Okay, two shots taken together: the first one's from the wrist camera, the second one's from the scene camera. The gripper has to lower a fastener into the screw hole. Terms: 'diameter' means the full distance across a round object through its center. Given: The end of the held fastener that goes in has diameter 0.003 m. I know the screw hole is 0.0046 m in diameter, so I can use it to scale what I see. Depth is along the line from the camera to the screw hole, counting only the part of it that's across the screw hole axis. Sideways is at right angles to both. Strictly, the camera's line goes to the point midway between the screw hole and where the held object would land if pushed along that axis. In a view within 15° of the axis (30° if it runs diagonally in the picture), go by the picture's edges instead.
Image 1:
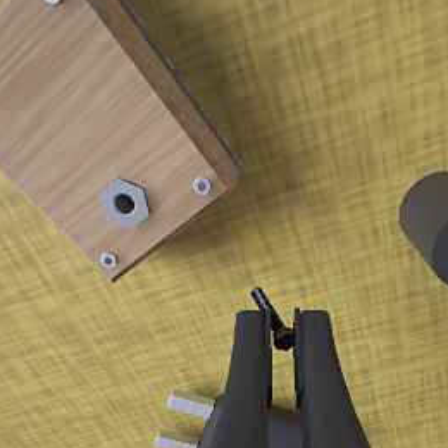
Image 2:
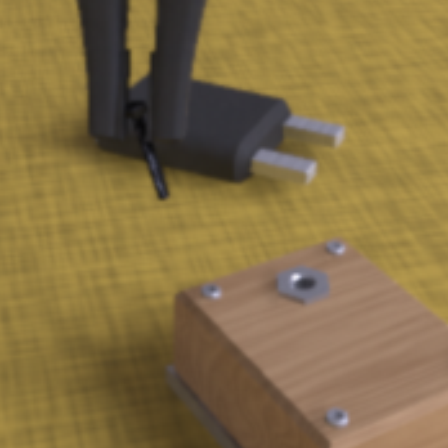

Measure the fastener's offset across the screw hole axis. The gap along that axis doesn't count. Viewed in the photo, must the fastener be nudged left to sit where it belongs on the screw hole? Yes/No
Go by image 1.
Yes

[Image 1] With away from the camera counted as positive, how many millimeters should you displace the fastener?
-6.6 mm

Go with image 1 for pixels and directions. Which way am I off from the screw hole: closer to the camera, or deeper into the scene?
Deeper into the scene.

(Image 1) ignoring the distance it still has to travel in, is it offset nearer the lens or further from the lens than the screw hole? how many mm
further from the lens, 6.6 mm

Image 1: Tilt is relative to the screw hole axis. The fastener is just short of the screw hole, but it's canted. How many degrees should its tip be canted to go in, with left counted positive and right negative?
-15°
